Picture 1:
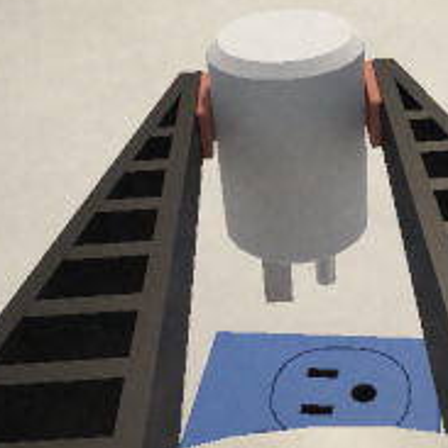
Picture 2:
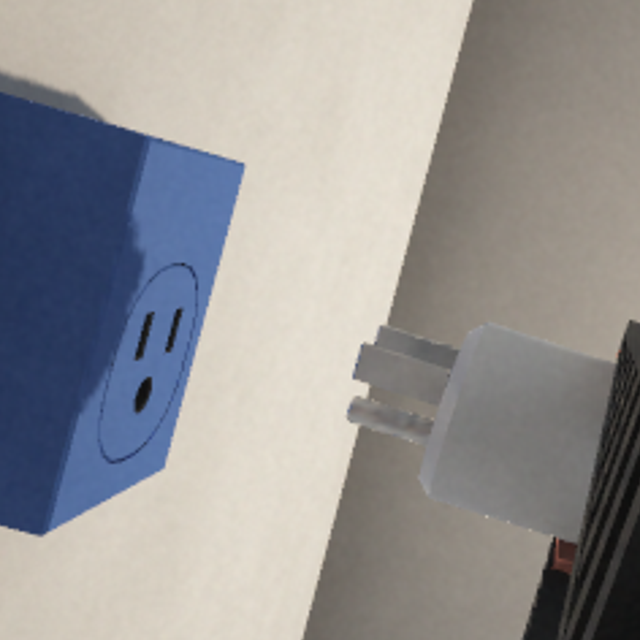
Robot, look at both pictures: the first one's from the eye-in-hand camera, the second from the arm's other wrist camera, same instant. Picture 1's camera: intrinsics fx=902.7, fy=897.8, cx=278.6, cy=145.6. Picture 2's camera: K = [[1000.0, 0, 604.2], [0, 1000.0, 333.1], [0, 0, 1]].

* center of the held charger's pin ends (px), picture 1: (300, 282)
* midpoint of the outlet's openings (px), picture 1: (340, 391)
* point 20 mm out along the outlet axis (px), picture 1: (334, 330)
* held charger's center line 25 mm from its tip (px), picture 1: (294, 193)
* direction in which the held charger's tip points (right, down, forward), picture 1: [0.07, 0.86, 0.50]
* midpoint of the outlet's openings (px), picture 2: (152, 362)
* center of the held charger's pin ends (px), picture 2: (358, 377)
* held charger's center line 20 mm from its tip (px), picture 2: (469, 412)
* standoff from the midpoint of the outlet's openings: 34 mm
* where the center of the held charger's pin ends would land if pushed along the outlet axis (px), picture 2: (164, 321)
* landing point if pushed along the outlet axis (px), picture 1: (312, 388)
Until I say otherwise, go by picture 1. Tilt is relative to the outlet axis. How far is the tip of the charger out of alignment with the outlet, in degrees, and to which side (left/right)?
2 degrees, left
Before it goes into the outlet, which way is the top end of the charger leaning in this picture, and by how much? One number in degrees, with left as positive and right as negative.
-2°
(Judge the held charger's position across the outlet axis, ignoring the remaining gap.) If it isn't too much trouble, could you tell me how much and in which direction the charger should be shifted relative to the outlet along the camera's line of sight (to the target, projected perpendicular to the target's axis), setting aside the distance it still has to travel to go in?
2 mm toward the camera
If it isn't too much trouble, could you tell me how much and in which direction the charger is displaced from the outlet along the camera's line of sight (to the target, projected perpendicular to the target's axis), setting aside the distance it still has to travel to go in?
2 mm away from the camera
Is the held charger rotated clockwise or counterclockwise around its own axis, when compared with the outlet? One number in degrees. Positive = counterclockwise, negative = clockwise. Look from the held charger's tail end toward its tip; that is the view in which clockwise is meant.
10
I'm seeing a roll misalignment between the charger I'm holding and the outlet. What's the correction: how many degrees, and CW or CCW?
10° CW
